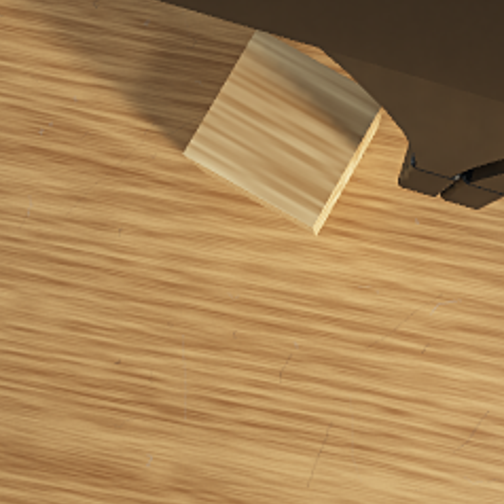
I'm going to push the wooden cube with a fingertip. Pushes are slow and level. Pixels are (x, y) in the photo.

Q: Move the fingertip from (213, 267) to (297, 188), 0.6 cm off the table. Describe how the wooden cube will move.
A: It slides, and turns counterclockwise by about 15° (seen from above).
